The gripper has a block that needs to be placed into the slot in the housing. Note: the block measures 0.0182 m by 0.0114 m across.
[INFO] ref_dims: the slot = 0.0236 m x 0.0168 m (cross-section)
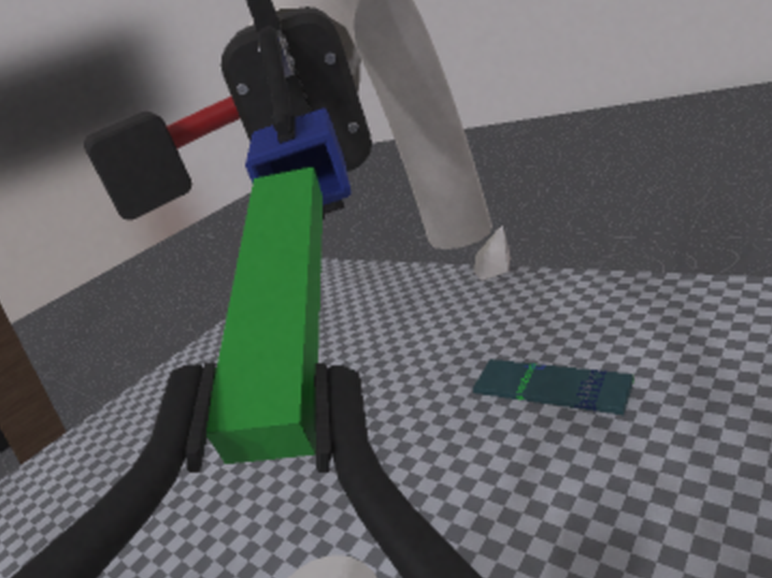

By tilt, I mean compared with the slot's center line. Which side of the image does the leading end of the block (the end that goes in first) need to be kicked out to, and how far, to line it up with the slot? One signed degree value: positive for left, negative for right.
3°

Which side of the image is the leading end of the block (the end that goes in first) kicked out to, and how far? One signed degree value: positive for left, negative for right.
-3°

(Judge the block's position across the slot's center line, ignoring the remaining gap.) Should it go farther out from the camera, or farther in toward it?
Farther out from the camera, 2.5 mm.

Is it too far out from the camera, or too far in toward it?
Too far in toward the camera, 2.5 mm.

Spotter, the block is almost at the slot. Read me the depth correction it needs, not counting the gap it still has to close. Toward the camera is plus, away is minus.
-2.5 mm

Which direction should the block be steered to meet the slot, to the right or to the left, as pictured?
It should be steered to the right.

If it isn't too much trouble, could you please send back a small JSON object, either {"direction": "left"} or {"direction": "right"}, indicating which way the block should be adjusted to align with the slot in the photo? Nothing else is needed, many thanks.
{"direction": "right"}

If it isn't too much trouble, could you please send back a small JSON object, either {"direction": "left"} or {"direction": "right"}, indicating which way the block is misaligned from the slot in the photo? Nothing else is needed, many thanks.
{"direction": "left"}

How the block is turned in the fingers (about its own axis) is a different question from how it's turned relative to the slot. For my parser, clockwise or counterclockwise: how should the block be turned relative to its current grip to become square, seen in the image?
clockwise

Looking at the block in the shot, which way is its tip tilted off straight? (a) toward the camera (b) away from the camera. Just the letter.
a

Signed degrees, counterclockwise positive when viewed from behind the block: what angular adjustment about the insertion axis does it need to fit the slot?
+4

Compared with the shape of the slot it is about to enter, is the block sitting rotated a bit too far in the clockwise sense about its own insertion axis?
Yes
